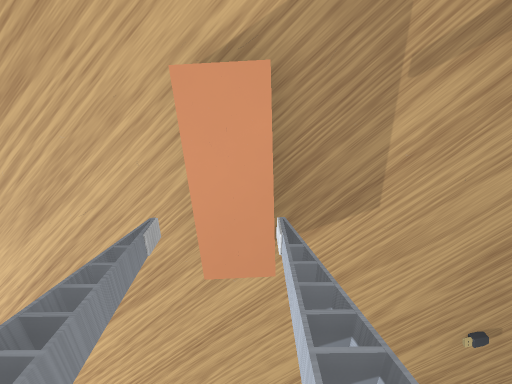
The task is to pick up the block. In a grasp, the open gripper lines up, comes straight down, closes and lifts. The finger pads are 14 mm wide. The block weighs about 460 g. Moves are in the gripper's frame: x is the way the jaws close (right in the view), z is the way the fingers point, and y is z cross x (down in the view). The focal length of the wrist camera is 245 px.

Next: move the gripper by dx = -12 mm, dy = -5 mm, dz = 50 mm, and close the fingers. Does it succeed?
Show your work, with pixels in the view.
Open fingertips: (165, 189) and (255, 188)
Their height above the table: 37 mm
Way in: a finger hits the block at (257, 187).
Answer: No.

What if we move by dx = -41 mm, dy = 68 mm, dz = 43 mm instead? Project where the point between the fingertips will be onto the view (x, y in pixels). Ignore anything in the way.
(182, 269)

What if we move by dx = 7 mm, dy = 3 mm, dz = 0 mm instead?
(229, 230)

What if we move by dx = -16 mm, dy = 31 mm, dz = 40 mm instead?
(207, 235)

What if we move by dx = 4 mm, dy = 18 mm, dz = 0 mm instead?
(225, 252)

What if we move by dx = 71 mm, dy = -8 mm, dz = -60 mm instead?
(387, 292)

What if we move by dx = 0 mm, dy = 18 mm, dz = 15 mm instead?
(222, 238)

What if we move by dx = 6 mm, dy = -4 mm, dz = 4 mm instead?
(228, 218)

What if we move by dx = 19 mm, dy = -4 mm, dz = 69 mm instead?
(251, 180)
